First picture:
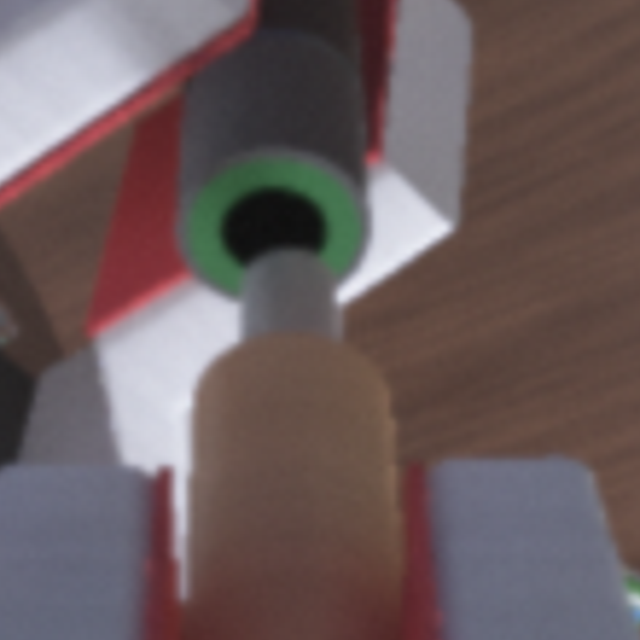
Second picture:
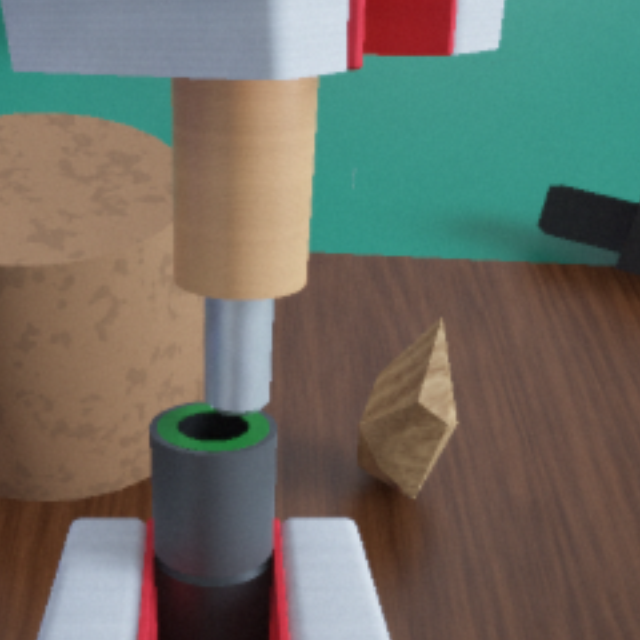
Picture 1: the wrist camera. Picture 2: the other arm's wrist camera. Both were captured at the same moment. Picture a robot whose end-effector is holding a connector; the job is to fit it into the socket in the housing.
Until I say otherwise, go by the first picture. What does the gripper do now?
Shift the connector 0.8 mm left and 1.9 mm to the near side. Then push it straight in.
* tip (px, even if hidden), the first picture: [289, 280]
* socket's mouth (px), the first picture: [273, 231]
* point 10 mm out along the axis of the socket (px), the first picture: [274, 341]
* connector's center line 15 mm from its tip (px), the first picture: [290, 460]
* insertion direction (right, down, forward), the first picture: [-0.01, -0.64, 0.77]
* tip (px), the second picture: [236, 406]
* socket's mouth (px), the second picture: [213, 426]
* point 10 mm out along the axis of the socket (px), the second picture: [213, 313]
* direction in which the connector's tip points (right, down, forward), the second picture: [-0.01, 0.85, 0.53]
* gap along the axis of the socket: 2.1 mm
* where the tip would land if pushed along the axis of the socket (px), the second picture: [236, 429]
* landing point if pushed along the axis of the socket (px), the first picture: [288, 258]
